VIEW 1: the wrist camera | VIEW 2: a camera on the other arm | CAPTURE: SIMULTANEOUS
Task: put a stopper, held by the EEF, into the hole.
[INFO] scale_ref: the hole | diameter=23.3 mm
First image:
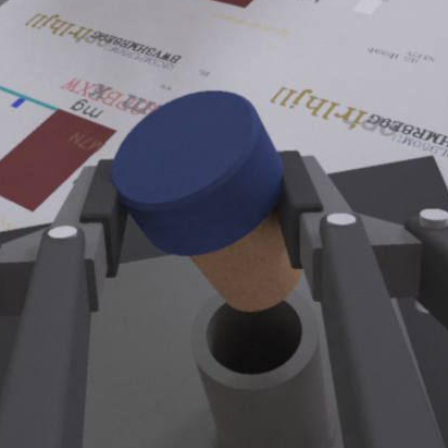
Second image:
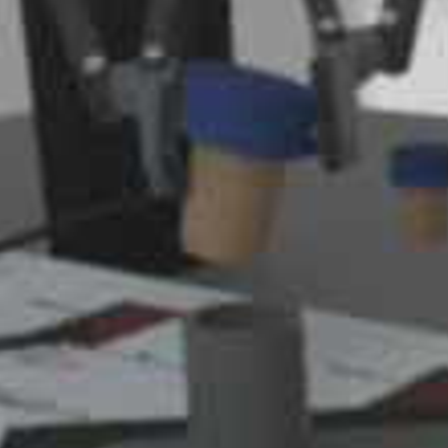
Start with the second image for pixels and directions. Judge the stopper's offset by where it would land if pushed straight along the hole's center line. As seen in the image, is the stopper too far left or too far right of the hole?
Too far left

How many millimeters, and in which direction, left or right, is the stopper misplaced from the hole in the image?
4.1 mm, left

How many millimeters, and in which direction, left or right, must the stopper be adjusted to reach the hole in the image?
4.1 mm, right

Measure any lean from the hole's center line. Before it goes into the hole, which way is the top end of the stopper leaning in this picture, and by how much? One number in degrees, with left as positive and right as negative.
-14°

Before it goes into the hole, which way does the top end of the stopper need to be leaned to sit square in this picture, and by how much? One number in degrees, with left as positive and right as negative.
14°

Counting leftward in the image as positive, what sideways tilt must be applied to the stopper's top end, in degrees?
14°

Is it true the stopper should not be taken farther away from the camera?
No
